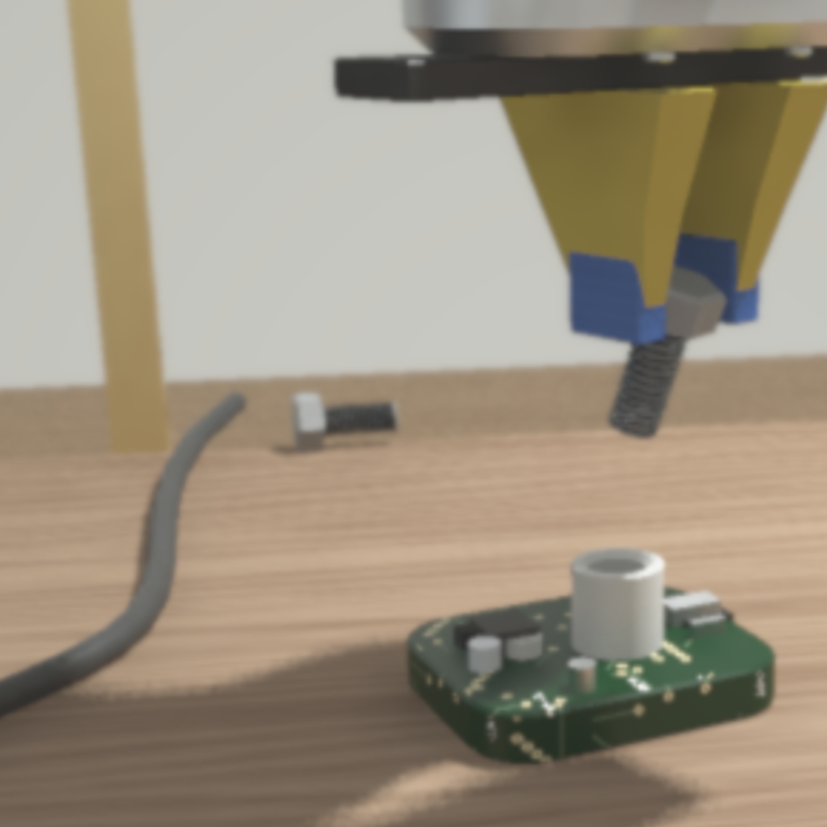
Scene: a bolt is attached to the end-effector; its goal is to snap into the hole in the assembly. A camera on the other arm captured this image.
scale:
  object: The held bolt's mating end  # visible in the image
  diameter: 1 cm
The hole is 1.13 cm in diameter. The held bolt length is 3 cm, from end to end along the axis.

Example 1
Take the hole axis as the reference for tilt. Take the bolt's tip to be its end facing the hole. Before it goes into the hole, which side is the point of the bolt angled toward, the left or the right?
It's angled toward the left.

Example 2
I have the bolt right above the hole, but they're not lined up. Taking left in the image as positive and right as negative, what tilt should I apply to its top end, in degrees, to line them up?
17°

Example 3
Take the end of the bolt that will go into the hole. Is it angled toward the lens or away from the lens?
Away from the lens

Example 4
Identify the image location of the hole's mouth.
(617, 561)

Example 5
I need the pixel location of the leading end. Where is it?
(632, 427)

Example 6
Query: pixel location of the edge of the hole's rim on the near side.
(617, 571)

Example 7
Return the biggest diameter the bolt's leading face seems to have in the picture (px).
52 px

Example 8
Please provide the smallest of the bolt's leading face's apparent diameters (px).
20 px

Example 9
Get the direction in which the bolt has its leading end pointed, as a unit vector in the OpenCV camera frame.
[-0.28, 0.85, 0.44]

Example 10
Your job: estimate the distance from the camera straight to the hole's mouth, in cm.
32.3 cm

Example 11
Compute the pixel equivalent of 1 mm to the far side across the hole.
1.7

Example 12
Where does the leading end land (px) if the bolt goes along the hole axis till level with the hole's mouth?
(632, 563)

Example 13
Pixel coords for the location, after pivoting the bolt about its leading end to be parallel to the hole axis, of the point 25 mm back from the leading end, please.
(631, 293)
